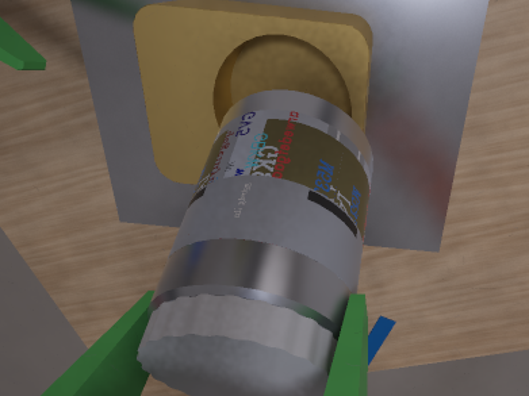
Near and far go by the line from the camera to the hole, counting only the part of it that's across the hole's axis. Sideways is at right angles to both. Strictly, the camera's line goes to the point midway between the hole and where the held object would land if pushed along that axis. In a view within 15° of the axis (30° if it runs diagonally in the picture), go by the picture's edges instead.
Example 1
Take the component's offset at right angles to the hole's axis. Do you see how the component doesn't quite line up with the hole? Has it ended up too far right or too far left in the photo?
It's ended up too far right.

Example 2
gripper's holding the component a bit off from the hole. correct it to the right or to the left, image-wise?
to the left

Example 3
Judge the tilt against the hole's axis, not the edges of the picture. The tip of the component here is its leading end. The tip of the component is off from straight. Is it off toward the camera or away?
toward
